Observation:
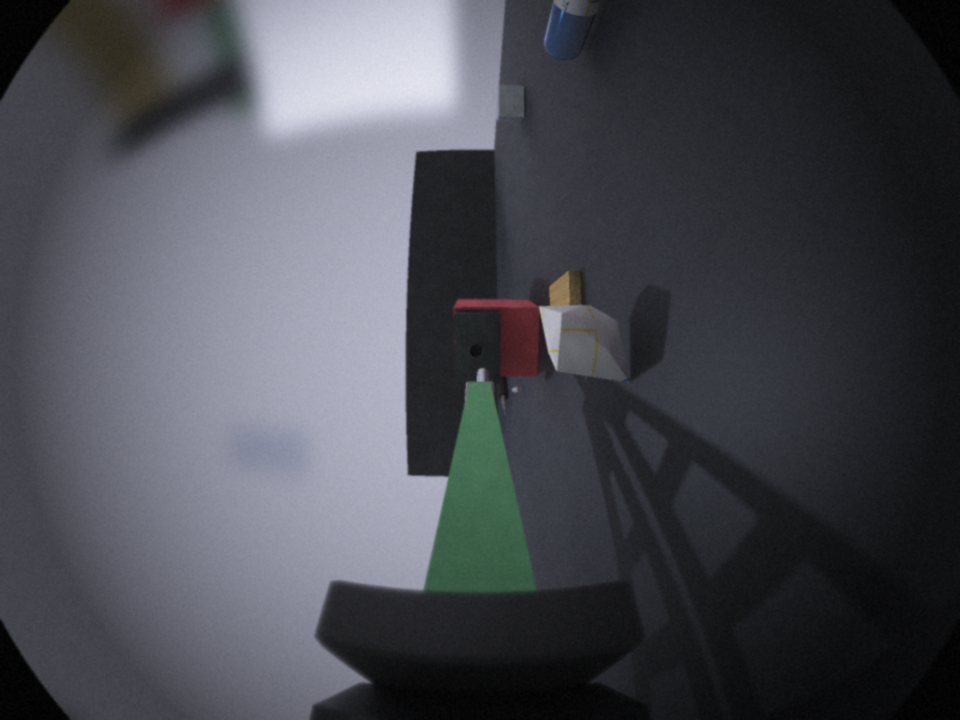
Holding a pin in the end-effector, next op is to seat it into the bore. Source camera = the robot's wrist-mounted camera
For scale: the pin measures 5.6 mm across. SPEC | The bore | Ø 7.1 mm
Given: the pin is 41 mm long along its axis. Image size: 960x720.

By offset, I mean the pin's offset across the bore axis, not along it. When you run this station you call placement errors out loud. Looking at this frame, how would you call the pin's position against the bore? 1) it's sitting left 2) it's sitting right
2

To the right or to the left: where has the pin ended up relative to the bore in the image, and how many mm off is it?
To the right, 3 mm

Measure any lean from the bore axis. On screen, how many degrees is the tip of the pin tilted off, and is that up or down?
10°, up

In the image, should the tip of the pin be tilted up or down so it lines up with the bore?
down

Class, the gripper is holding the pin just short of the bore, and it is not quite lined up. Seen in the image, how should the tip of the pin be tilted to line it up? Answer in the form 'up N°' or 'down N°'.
down 10°
